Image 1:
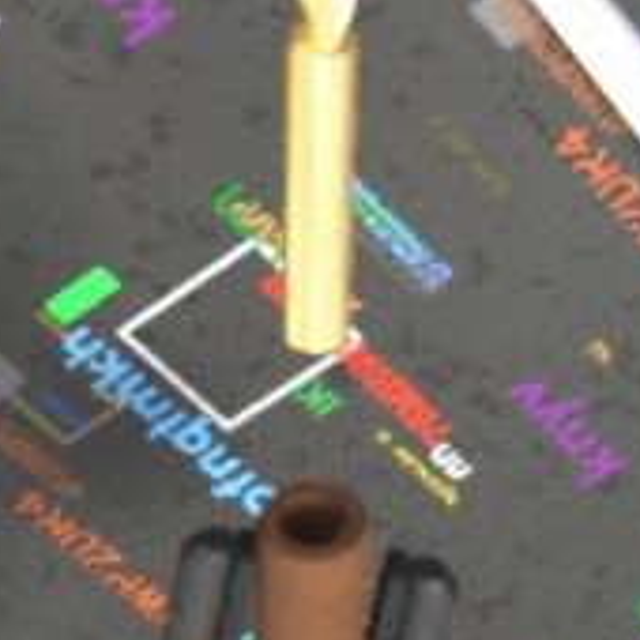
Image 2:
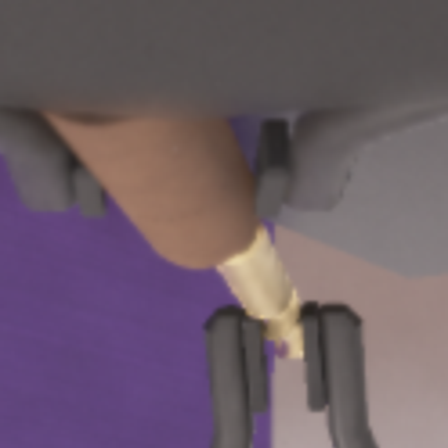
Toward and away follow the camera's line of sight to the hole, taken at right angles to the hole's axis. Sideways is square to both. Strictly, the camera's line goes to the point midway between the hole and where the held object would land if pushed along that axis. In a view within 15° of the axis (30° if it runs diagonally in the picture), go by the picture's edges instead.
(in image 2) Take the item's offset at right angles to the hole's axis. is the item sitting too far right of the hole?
yes
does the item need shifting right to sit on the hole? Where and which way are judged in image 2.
no
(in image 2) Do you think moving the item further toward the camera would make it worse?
No
